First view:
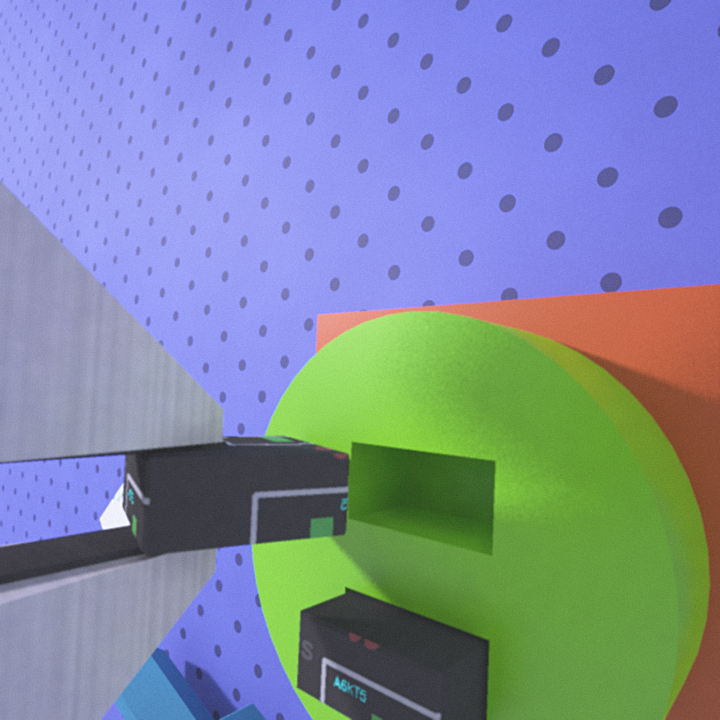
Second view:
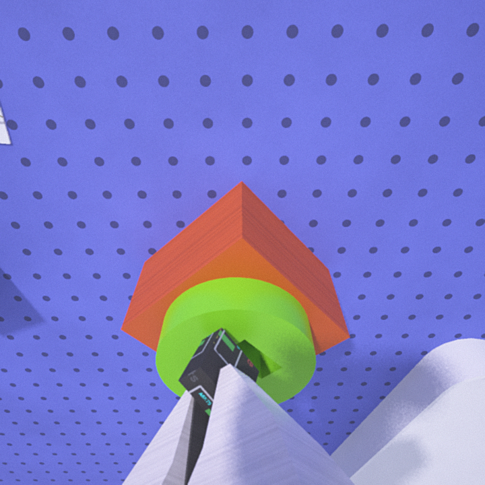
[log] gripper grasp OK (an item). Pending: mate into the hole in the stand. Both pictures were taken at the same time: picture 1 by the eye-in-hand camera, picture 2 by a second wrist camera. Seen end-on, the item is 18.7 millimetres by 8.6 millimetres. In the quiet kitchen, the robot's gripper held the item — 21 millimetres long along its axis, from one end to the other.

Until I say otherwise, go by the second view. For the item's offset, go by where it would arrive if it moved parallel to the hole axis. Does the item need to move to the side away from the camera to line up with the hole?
Yes

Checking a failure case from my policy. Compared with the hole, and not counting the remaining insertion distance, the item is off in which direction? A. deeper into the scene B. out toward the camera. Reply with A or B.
B

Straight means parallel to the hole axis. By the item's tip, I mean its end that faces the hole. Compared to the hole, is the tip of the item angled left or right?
Right.

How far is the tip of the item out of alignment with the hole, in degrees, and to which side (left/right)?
13.6 degrees, right

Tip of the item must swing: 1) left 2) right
1

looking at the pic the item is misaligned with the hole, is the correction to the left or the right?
to the right

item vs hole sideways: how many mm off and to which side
7.4 mm, left

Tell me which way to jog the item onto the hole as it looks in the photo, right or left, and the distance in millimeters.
Right, 7.4 millimeters

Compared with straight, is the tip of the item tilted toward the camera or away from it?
The tip is tilted 15.5° away from the camera.

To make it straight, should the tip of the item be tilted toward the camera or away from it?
The tip should be tilted 15.5° toward the camera.
